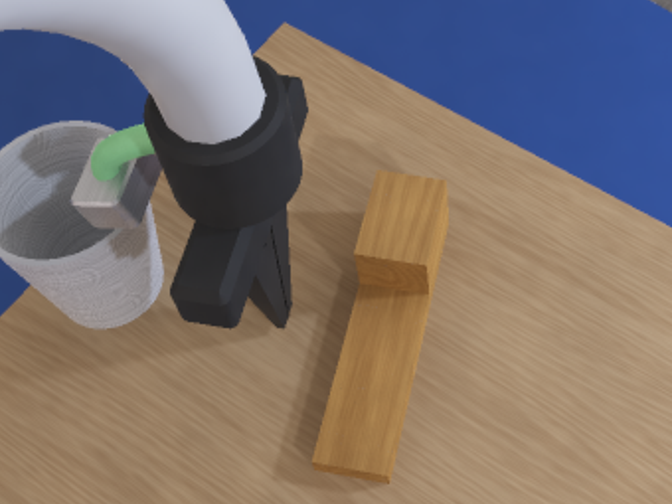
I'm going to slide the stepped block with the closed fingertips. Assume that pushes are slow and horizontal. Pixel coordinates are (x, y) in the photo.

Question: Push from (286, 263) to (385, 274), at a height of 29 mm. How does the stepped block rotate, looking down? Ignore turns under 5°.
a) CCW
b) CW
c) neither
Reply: c
